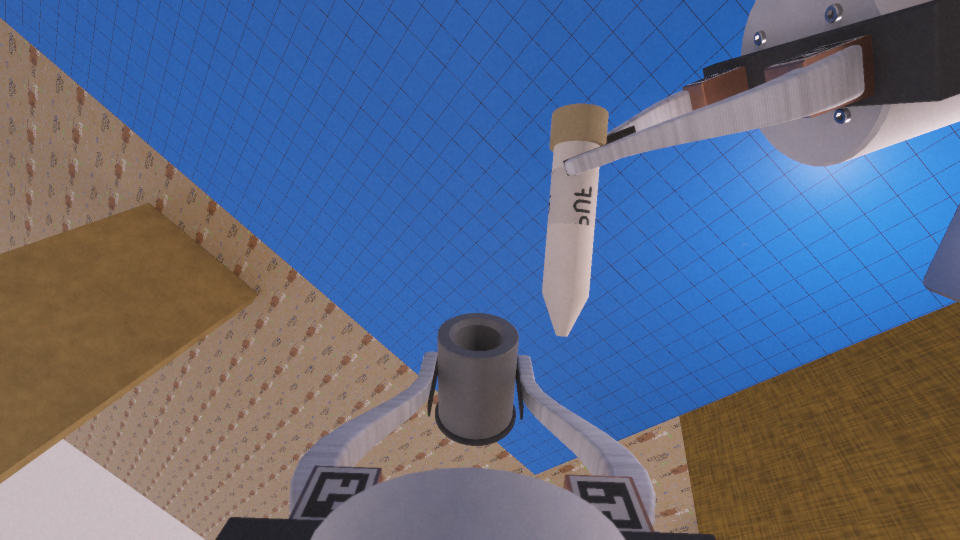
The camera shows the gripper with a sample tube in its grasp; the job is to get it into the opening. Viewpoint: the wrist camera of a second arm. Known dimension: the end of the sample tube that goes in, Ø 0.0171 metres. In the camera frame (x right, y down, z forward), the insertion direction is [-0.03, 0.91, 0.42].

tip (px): x=561, y=335
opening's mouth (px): x=478, y=333
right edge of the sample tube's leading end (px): x=567, y=336
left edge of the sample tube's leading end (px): x=555, y=335
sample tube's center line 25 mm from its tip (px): x=567, y=268
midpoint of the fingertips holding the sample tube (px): x=560, y=165
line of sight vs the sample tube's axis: 82.2 degrees
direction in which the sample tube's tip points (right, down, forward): [-0.08, 1.00, -0.01]
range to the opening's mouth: 15.1 cm
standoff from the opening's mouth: 1 mm
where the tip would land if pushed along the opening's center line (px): x=561, y=337
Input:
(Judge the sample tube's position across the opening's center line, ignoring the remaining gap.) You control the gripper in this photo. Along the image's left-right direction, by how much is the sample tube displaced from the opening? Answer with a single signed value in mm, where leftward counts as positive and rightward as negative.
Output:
-31 mm
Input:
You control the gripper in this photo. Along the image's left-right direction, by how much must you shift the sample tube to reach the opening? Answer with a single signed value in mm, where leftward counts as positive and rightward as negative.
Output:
+31 mm
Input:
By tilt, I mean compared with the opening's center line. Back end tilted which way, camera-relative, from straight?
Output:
Away from the camera.
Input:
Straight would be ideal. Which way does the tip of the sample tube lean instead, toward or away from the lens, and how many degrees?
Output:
Toward the lens, 25.4°
